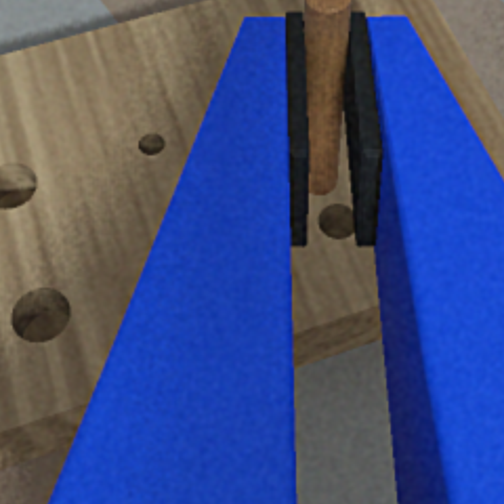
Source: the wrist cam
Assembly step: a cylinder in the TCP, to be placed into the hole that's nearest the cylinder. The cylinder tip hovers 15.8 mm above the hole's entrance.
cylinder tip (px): [318, 180]
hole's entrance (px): [338, 220]
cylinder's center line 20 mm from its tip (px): [323, 88]
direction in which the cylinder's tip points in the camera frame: [0.01, 0.60, 0.80]
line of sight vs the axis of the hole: 30°
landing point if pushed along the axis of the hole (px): [315, 239]
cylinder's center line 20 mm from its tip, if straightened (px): [324, 88]
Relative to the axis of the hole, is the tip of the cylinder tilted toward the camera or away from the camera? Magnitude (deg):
0°
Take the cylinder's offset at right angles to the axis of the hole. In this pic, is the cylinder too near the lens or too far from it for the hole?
Too near
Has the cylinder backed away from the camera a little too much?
No
